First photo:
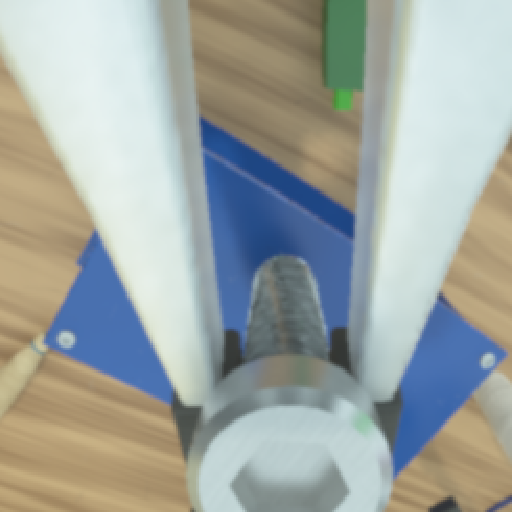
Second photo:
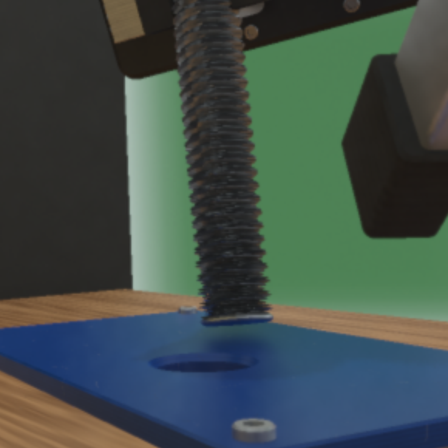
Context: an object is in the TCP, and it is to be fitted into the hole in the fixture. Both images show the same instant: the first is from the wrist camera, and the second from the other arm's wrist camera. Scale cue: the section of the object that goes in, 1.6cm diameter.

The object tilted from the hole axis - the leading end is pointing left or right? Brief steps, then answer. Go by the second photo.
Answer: Leading end at (237, 323)
50 mm back along its center line: (214, 101)
If it were straight, that would be at (227, 89)
The difference has a component of 12.8 px left
At about 4.59 px/mm, that's 12.8 / 4.59 = 2.8 mm
Its tail end leans asin(2.8 / 50) = 3° that way, so its leading end points right
Answer: Right

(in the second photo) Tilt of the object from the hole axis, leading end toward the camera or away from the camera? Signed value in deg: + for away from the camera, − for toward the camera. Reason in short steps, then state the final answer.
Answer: If it were straight, the object would be seen about 83° from end-on
It's seen about 93° from end-on
Its tail end leans 93 - 83 = 10° away from the camera, so its leading end points toward the camera
Answer: -10

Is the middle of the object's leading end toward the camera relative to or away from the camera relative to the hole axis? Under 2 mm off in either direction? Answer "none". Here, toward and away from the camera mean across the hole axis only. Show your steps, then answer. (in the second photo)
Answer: The second photo: leading end at (237, 323), hole at (202, 361)
The first photo: leading end at (284, 283), hole at (302, 380)
Let g be the gap along the axis, d the offset away from the second photo's camera, and s the offset to the right in the second photo
s ≈ 6.9 mm
In the second photo it looks 8.0 mm out along the axis: 0.98 g + 0.17 d = 8.0
In the first photo it looks -25.9 mm out along the axis: 0.53 g - 0.84 d - 0.1 s = -25.9
Solving: g = 2.7 mm, d = 31.7 mm
Answer: Away

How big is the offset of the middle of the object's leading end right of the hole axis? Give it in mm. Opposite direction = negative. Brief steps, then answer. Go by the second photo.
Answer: Leading end at (237, 323), hole at (202, 361)
Gap along the axis ≈ 2.5 mm
Pushed straight in, it lands at (237, 335)
Its miss has a component of 35.6 px right
Scale that way ≈ 5.18 px/mm
Offset = 35.6 / 5.18 = 6.9 mm
Answer: 6.9
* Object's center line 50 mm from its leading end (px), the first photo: (286, 344)
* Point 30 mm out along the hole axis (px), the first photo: (320, 440)
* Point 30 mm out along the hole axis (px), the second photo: (196, 192)
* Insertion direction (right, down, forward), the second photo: [0.04, 1.00, -0.01]
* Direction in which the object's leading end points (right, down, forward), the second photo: [0.07, 0.98, -0.21]
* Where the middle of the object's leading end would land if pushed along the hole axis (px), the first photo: (283, 279)

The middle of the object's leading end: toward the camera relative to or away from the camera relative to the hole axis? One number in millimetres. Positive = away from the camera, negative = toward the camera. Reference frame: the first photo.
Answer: -32.1
